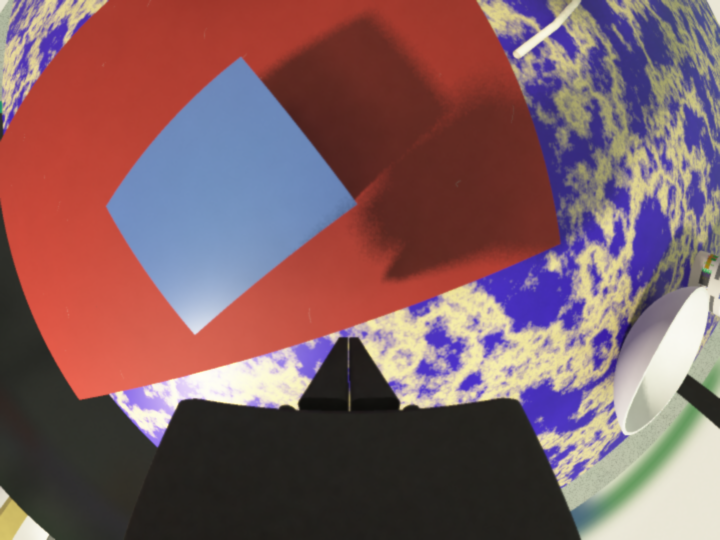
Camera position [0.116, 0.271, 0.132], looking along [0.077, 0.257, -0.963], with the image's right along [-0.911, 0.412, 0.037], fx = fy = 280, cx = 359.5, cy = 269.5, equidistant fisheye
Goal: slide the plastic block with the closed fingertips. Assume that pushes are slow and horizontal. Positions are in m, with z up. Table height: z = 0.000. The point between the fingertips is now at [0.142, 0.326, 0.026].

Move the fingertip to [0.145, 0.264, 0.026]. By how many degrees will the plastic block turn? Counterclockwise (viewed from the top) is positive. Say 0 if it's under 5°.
8

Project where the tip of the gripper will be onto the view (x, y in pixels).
[274, 211]

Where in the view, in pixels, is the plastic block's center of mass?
[235, 198]

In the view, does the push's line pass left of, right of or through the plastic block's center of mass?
Right of it

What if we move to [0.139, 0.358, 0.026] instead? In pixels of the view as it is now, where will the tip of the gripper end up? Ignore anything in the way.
[382, 389]

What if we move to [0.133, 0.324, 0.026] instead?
[365, 329]

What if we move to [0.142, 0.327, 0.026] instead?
[349, 342]
